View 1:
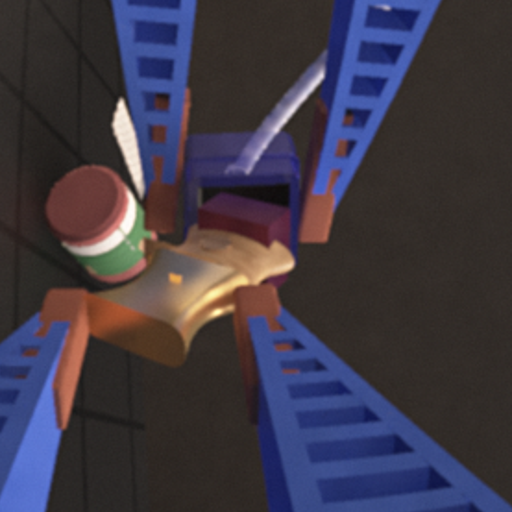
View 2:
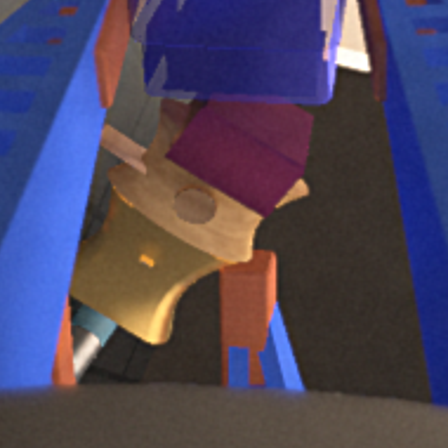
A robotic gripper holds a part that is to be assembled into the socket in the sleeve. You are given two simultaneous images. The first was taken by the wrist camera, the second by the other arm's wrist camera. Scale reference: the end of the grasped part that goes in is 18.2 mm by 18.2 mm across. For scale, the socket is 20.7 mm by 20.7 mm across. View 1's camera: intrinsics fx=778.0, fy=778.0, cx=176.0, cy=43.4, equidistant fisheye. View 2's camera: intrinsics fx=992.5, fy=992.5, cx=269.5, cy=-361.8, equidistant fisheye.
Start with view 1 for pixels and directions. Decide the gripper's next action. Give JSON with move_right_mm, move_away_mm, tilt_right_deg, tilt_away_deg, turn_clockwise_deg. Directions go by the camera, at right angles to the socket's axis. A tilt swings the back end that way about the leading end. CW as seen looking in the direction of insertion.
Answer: {"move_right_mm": -2.5, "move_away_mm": 1.6, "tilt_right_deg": 33, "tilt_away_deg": 10, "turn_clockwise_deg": 0}

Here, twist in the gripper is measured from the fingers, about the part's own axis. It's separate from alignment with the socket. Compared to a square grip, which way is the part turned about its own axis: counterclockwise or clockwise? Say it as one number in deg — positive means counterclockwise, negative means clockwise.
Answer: -1
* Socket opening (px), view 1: [244, 225]
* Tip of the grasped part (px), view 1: [256, 234]
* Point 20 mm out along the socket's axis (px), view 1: [251, 268]
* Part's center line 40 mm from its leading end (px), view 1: [156, 310]
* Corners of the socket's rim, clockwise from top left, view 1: [201, 189], [286, 185], [284, 258], [202, 262]
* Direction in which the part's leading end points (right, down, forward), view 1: [0.57, -0.19, 0.80]
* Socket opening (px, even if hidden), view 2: [248, 60]
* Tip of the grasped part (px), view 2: [263, 112]
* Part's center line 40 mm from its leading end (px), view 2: [133, 269]
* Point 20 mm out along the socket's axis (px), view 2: [253, 167]
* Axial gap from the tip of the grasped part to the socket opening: 8 mm
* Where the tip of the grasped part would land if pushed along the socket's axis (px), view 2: [261, 66]
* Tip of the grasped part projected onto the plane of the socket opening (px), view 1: [253, 217]
